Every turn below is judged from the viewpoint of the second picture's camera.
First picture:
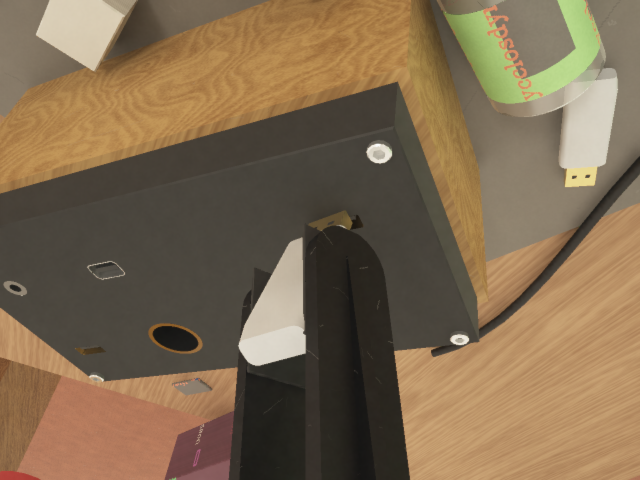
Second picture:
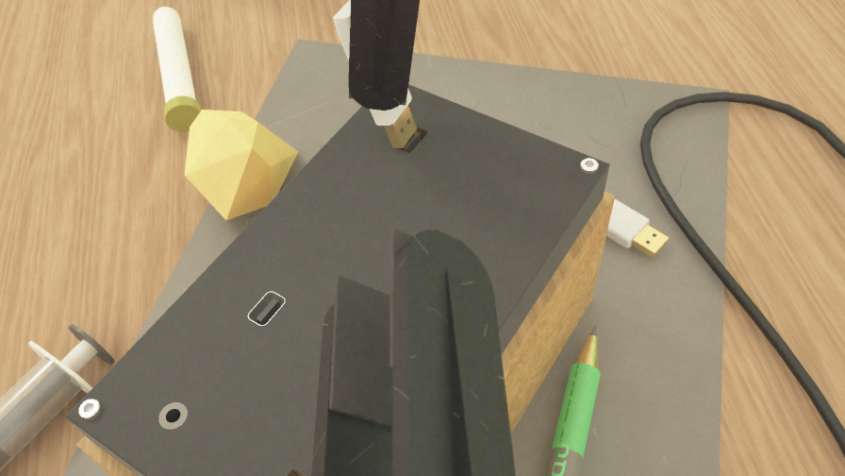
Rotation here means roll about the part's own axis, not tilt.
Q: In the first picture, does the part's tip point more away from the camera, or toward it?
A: away
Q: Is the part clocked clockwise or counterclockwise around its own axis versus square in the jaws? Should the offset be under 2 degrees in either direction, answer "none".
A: clockwise
